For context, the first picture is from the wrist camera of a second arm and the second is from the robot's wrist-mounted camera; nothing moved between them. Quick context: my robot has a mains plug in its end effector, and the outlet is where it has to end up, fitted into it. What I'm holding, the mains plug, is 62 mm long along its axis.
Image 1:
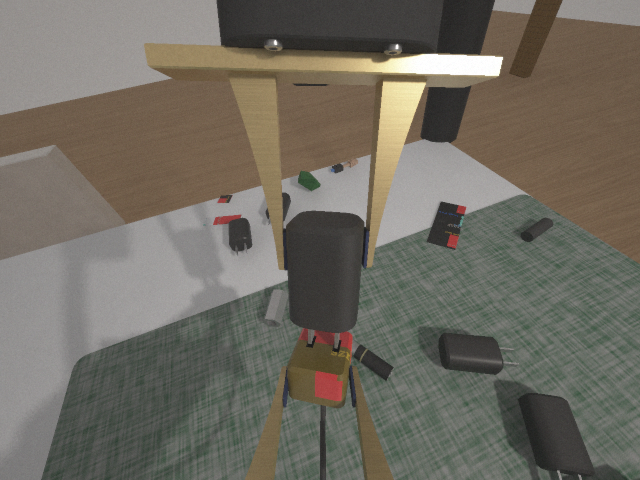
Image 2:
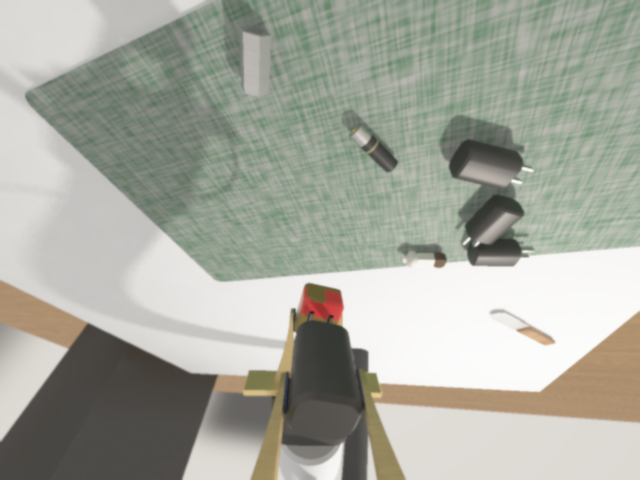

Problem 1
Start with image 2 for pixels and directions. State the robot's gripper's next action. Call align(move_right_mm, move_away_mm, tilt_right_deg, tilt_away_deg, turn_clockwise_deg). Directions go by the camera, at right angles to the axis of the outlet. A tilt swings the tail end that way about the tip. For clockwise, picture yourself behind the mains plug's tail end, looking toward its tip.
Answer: align(0.0, -0.1, 0, 0, 0)

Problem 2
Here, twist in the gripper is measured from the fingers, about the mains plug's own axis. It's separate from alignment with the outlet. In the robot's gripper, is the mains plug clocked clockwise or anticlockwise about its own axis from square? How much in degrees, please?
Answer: 17° clockwise
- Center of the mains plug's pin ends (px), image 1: (323, 341)
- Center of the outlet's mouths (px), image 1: (323, 343)
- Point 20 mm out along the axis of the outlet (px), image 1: (324, 309)
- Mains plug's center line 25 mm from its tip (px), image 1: (324, 298)
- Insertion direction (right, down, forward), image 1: [-0.01, 0.93, 0.36]
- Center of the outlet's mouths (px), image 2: (320, 318)
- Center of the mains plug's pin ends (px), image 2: (320, 319)
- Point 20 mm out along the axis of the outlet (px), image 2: (321, 341)
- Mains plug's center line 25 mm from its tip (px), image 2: (321, 350)
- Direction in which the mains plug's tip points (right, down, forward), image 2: [-0.02, -0.38, 0.92]
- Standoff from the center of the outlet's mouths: 1 mm
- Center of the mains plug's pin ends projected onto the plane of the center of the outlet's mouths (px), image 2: (320, 318)
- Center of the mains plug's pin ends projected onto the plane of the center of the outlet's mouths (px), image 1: (323, 343)
